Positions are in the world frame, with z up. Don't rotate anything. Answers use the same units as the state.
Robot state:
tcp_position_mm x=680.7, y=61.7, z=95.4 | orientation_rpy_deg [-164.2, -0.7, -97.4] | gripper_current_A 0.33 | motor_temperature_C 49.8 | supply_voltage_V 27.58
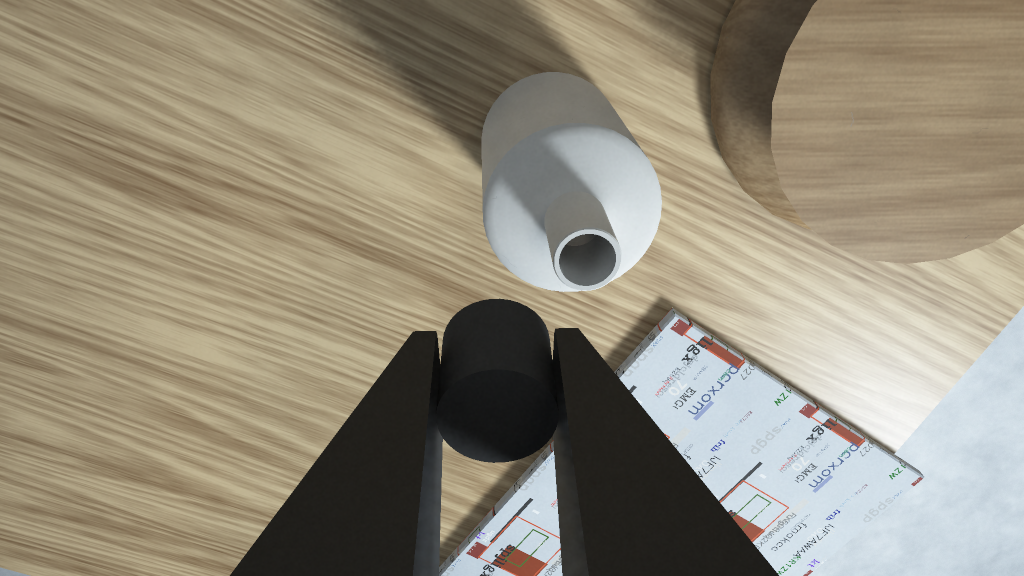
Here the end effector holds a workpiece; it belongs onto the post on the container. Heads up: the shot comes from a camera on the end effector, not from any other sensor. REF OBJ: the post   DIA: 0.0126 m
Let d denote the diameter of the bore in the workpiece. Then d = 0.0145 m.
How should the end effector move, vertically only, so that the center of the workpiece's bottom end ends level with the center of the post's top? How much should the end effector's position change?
x=0.0, y=0.0, z=-12.3
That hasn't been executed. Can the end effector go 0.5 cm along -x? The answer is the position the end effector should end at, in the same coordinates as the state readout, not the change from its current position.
x=675.7, y=61.7, z=95.4
